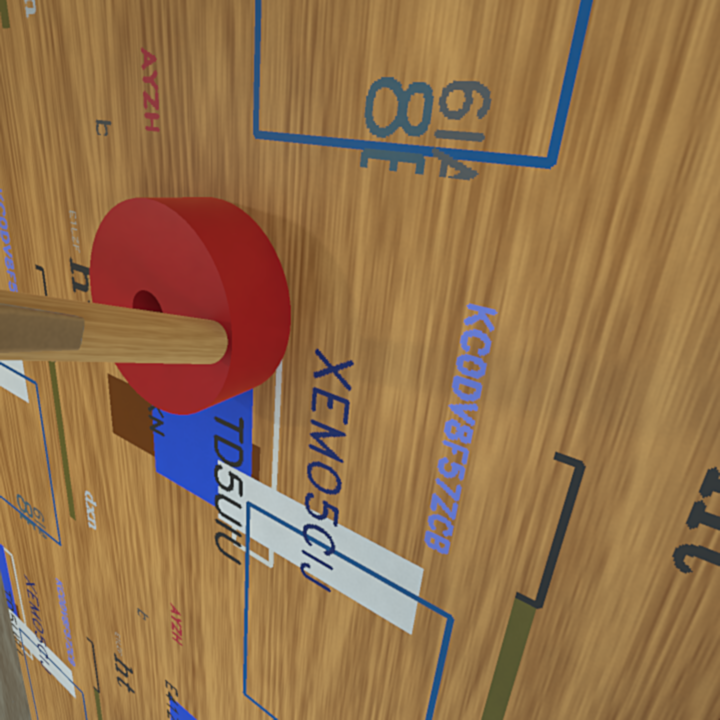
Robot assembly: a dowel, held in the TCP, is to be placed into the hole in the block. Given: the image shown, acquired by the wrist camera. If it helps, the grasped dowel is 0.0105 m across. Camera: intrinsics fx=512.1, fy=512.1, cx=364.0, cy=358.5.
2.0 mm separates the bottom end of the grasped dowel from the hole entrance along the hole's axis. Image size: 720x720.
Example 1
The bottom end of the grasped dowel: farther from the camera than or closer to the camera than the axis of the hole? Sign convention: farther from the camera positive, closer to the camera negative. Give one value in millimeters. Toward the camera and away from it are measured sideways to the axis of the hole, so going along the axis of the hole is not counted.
-23

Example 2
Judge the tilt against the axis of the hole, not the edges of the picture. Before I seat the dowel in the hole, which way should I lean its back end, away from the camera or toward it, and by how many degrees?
Away from the camera, by 16.2 degrees.

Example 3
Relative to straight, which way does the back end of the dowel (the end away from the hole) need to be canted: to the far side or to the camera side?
Far side

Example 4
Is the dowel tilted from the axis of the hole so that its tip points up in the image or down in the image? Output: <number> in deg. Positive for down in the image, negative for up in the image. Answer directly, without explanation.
14.0

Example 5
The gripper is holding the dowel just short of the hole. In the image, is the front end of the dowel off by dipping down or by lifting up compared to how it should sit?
down

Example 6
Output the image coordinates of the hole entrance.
(147, 314)

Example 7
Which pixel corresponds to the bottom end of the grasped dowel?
(208, 342)

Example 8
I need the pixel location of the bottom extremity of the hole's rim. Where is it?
(155, 338)

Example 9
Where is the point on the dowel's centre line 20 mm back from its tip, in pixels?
(146, 337)

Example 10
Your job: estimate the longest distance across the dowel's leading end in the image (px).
44

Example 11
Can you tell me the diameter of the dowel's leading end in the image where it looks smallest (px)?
36

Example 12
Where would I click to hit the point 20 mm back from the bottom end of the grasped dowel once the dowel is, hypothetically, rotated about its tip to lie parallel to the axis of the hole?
(133, 364)

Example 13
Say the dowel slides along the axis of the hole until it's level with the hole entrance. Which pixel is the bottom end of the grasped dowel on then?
(215, 340)

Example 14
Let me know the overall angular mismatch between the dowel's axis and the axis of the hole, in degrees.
21.3
